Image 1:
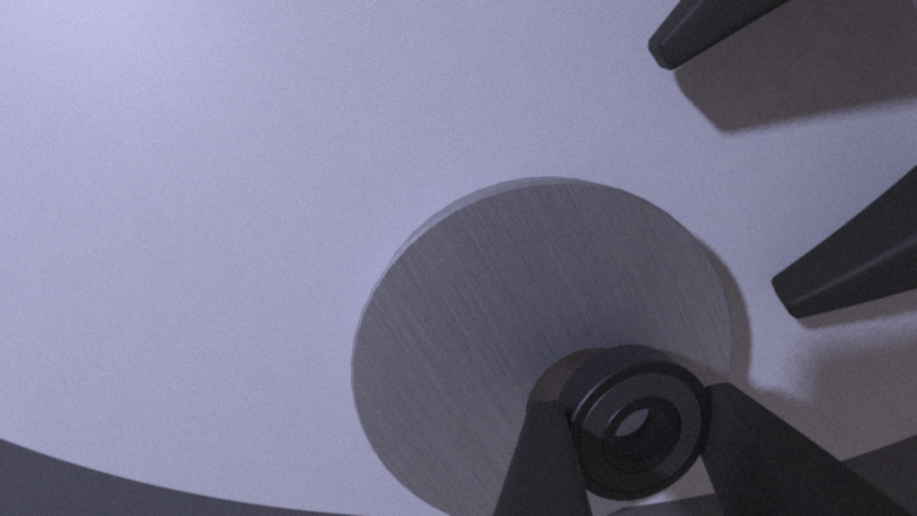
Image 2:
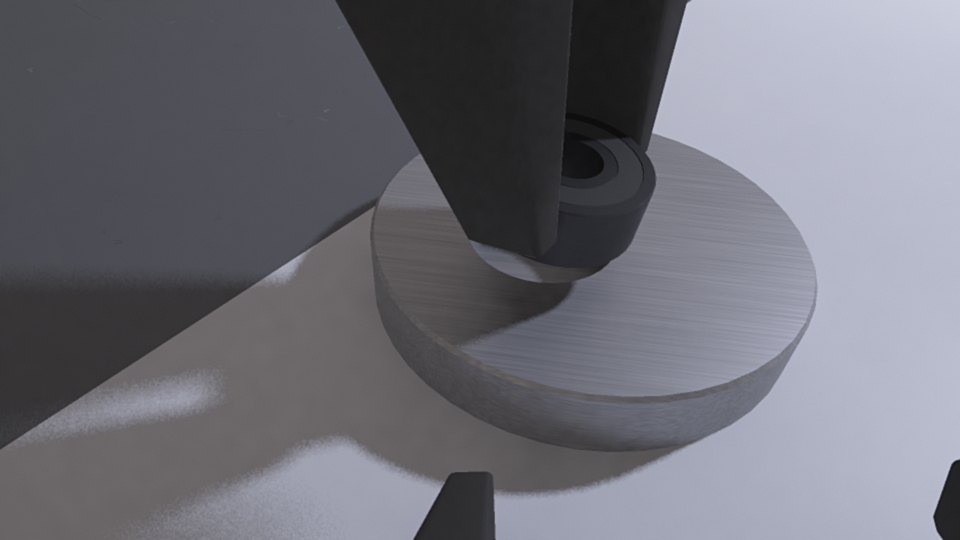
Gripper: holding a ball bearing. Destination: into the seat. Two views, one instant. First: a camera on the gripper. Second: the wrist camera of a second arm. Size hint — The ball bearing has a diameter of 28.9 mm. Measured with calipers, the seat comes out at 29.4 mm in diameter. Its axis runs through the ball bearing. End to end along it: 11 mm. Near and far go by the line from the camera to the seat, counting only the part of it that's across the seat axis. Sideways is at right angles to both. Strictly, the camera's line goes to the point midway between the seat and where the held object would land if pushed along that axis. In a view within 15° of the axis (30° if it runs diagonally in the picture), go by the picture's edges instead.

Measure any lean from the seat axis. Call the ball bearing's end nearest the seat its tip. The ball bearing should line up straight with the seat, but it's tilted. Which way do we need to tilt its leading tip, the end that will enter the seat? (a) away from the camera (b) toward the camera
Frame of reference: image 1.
b
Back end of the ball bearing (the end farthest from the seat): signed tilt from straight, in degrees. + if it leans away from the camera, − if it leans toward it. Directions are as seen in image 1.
-6°
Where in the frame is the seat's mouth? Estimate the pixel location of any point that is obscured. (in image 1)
(591, 407)
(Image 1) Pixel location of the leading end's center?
(623, 412)
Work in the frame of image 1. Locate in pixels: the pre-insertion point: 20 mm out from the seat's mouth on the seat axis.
(616, 460)
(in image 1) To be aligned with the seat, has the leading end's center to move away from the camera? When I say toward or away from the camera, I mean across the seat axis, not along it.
Yes
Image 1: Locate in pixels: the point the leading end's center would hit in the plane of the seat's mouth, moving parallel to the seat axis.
(610, 390)
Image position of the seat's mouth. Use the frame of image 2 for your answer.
(542, 232)
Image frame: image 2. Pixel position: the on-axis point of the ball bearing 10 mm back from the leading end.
(570, 165)
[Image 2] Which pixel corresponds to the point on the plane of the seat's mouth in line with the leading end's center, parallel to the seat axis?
(550, 251)
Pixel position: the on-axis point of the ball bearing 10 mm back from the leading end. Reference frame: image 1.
(640, 433)
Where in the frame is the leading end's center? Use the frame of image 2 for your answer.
(556, 209)
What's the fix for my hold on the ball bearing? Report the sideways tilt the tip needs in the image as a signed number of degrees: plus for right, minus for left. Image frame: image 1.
4°
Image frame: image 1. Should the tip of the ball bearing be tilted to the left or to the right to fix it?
The tip should be tilted to the right.
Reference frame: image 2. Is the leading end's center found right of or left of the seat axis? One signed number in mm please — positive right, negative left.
+2.0
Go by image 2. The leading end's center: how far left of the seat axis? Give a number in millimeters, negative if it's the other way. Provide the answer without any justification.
-2.0
